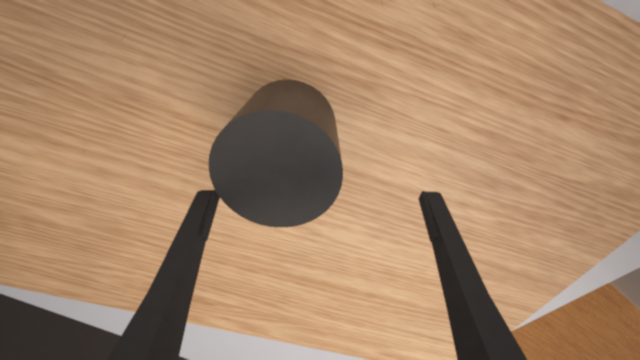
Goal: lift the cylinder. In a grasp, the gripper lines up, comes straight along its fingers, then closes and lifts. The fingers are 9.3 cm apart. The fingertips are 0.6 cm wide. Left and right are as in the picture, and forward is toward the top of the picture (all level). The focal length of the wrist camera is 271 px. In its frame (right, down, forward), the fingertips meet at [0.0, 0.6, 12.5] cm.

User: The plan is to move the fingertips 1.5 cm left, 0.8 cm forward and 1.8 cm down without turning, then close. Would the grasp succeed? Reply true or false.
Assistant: true

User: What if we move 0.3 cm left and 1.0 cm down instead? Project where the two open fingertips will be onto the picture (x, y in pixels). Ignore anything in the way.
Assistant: [219, 182] and [407, 183]

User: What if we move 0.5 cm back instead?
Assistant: [220, 202] and [417, 203]
